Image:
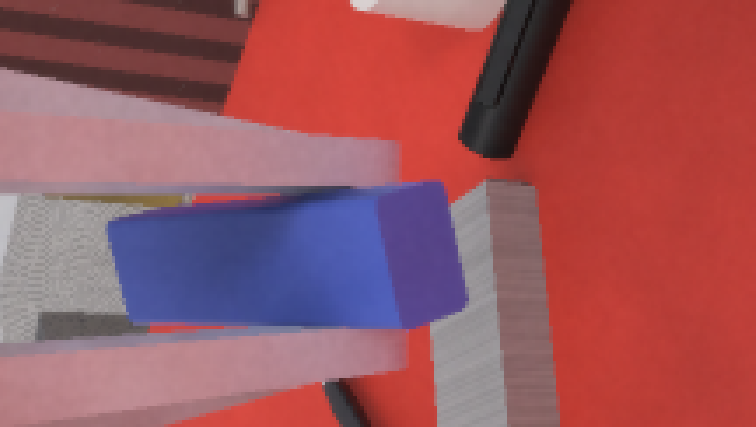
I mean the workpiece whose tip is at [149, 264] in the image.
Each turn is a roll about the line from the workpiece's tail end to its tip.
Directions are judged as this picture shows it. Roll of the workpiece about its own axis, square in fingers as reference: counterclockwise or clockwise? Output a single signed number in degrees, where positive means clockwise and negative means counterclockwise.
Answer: -13
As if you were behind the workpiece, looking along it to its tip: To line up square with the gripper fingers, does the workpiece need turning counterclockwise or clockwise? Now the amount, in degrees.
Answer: 13° clockwise
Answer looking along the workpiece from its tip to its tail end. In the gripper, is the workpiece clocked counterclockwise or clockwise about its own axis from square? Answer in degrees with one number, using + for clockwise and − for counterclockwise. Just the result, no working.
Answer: 13
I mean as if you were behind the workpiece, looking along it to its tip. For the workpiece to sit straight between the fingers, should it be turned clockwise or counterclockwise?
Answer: Clockwise
